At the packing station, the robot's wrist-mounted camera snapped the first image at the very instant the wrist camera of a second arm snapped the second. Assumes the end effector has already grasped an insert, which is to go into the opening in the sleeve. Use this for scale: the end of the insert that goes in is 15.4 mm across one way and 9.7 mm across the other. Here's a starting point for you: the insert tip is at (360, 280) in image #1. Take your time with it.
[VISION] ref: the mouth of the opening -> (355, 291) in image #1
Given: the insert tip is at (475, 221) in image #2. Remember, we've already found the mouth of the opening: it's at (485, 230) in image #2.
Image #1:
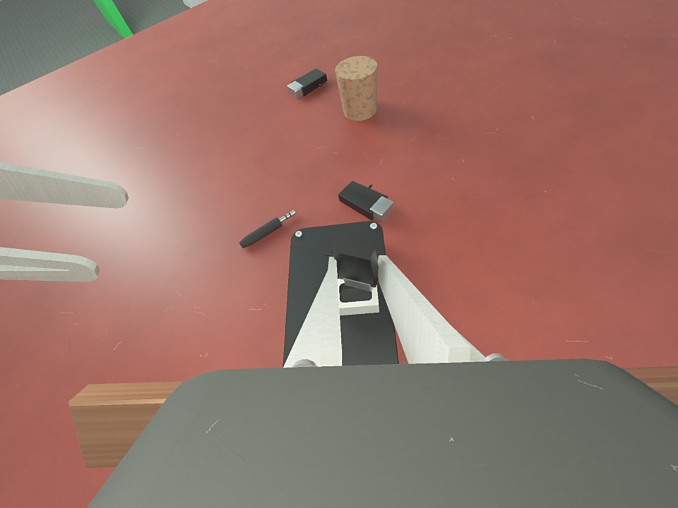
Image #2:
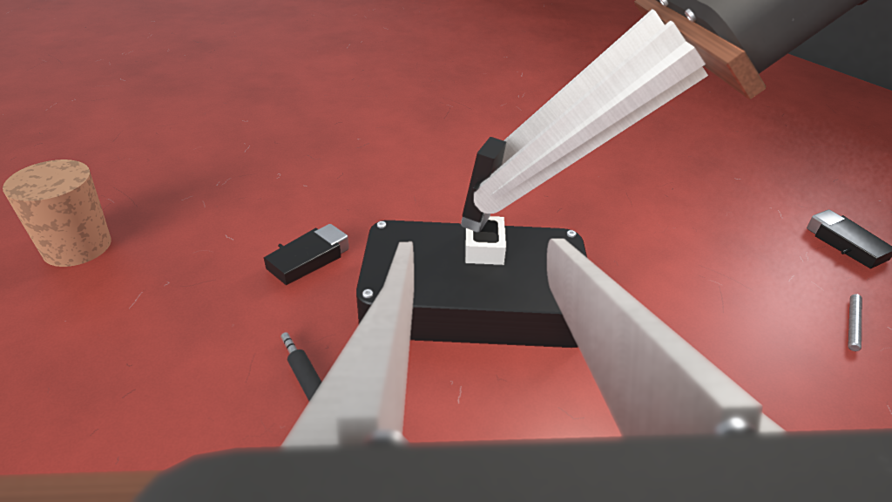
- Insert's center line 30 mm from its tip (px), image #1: (355, 256)
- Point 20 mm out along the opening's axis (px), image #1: (351, 273)
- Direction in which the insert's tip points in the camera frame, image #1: [0.13, 0.42, 0.90]
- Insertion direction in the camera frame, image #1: [0.14, 0.52, 0.84]
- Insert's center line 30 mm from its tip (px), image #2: (487, 165)
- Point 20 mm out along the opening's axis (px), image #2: (489, 194)
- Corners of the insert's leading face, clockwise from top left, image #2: (471, 210), (489, 216), (479, 233), (460, 226)
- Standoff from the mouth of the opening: 2.7 mm
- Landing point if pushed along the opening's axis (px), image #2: (474, 226)
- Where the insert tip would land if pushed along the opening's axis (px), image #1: (360, 282)

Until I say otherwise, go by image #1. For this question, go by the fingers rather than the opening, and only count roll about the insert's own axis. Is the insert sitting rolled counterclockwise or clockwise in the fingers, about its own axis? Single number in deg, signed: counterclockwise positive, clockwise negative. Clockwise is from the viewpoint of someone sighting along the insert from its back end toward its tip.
-19

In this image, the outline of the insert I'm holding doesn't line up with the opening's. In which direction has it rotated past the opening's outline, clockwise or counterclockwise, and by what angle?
Clockwise, 20°.

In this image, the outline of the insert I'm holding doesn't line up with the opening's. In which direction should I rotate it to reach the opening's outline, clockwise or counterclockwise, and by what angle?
Counterclockwise, 20°.

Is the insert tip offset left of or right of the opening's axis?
Right

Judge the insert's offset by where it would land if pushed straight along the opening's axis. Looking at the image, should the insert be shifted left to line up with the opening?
Yes

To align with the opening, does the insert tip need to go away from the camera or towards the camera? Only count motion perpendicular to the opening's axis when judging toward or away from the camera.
Towards

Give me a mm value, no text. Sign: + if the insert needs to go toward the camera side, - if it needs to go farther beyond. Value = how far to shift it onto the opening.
4.5

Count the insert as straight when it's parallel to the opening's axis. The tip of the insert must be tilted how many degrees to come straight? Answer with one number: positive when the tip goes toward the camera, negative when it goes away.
+7°

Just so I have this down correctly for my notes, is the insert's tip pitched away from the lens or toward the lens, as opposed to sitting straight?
Away
